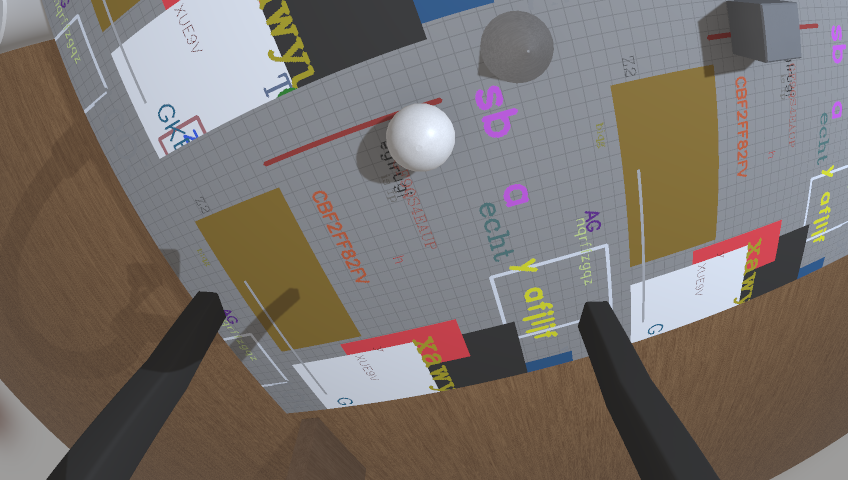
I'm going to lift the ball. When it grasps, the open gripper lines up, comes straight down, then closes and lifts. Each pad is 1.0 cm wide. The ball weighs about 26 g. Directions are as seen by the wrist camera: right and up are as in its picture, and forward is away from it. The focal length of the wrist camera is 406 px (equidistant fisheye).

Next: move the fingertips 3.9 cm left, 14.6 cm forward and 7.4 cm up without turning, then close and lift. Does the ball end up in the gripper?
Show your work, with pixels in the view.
Open fingertips: (275, 159) and (433, 157)
Their height above the table: 2.5 cm
Way in: a finger hits the ball at (434, 158).
Answer: No

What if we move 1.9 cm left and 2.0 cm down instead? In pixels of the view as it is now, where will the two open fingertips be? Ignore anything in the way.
(177, 361) and (514, 384)

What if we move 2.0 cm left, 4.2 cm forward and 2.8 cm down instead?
(232, 353) and (489, 367)

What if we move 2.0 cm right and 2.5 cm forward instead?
(307, 297) and (606, 300)

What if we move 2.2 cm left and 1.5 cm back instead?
(137, 308) and (521, 330)

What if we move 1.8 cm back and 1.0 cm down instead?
(195, 353) and (603, 368)

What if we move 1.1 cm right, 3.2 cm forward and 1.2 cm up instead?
(288, 260) and (578, 265)

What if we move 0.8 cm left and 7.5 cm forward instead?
(280, 281) and (504, 286)

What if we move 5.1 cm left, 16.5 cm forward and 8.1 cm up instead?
(269, 156) and (414, 153)
